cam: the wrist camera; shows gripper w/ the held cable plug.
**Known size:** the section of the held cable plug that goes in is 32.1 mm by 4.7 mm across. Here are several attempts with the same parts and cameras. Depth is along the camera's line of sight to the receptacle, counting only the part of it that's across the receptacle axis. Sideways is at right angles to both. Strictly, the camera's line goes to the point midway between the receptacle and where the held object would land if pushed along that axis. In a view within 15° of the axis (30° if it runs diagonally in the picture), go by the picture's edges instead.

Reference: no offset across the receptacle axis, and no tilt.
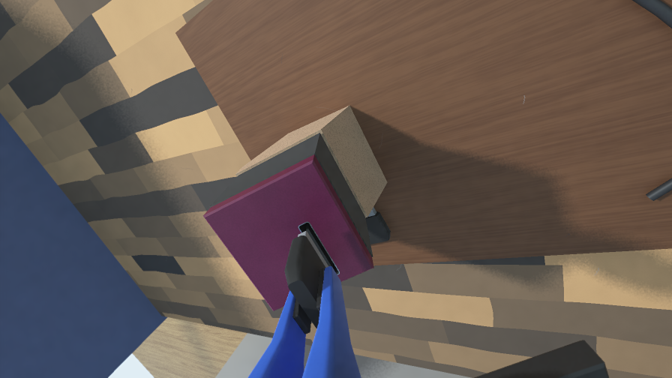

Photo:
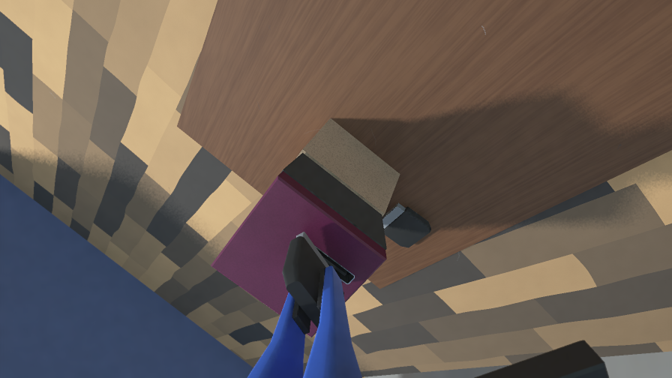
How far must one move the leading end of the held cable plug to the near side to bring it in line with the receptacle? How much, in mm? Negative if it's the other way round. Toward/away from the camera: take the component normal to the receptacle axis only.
-1.1

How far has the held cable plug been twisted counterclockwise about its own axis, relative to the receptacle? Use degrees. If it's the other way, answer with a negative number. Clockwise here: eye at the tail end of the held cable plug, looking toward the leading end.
-21

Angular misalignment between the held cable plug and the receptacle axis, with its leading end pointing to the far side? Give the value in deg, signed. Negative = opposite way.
-4

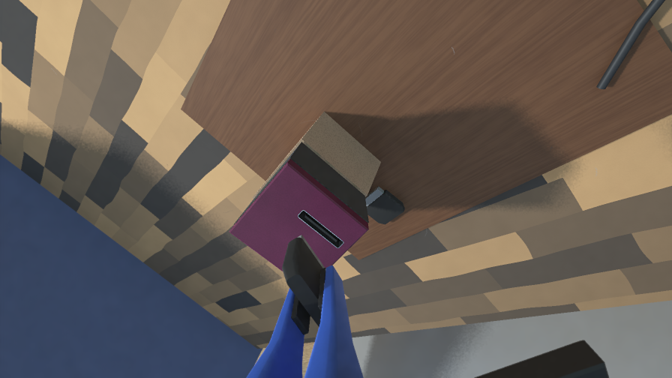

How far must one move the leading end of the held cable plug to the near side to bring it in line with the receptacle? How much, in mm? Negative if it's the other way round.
-5.3

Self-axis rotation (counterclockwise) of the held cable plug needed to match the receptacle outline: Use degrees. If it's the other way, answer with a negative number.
17

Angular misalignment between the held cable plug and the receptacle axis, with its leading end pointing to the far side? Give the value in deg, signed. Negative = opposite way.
6

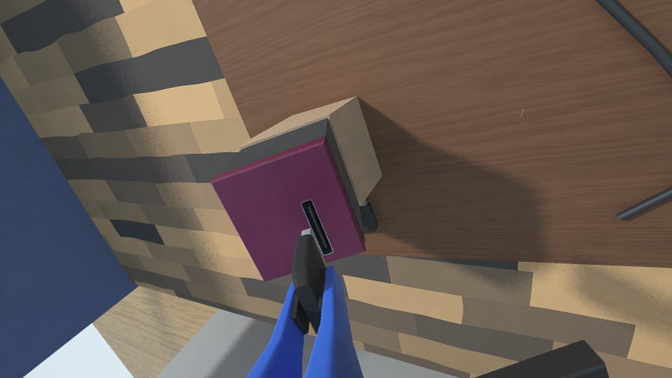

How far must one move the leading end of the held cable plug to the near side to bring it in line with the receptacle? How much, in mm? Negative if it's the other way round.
4.4

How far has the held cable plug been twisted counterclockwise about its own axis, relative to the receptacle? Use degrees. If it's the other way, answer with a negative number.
-2

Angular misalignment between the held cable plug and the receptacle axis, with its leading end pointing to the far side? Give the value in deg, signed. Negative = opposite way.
-4

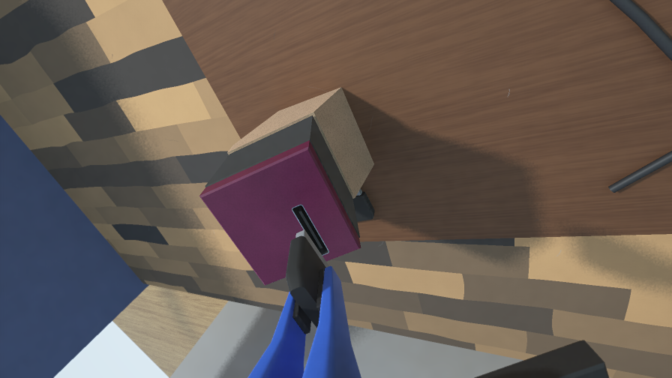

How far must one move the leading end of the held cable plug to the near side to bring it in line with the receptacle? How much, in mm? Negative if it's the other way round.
0.8

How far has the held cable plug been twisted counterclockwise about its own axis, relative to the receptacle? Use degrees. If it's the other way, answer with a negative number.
3

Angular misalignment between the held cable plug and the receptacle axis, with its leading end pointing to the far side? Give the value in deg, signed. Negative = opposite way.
0

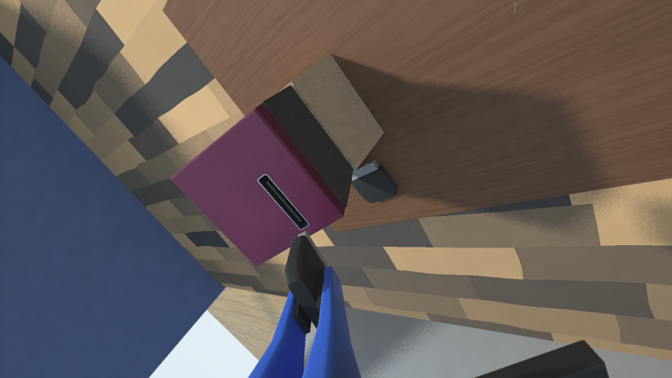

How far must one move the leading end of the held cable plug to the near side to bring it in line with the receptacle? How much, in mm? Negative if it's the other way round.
14.1

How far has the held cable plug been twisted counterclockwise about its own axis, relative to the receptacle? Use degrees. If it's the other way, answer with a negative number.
-9

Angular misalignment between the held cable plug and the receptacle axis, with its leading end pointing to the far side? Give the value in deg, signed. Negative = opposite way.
8

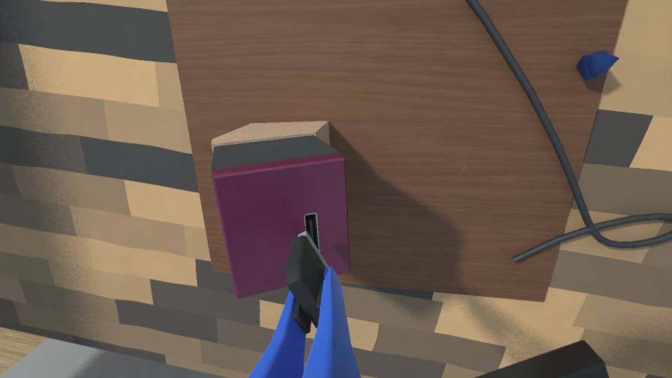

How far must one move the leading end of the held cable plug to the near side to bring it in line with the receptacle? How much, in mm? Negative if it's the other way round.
2.1

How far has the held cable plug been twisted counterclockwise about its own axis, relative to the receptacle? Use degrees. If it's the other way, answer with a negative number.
24

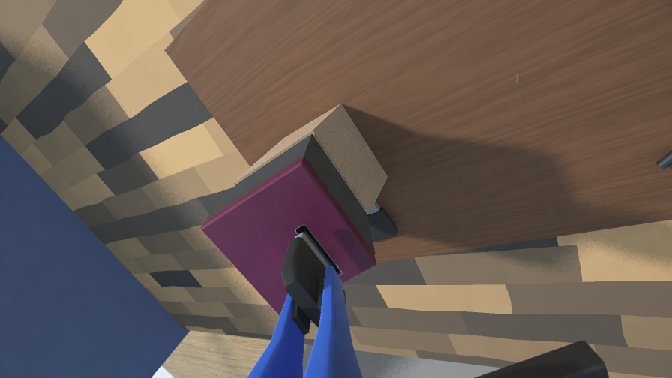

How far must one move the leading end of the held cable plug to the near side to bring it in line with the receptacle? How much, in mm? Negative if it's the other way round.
0.0

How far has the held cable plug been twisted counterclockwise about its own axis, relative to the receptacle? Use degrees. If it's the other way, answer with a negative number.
0

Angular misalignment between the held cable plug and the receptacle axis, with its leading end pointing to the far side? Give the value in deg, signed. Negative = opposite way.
0
